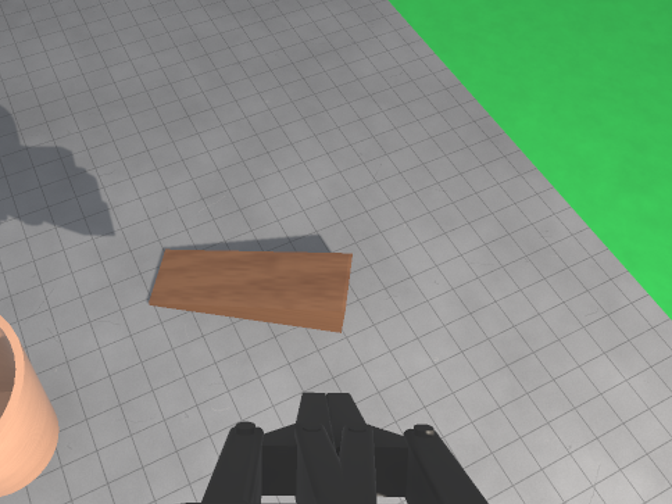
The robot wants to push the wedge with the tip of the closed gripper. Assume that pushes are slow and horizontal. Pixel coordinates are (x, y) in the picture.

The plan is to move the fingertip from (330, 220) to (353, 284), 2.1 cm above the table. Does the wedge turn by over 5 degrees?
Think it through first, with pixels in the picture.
In the picture, it goes mostly down.
The center of mass is at (275, 287). Projected to the push's height, it's at (275, 276).
The push's line passes right of the center of mass.
Pushing down, right of the center of mass, turns it clockwise.
Answer: Yes.
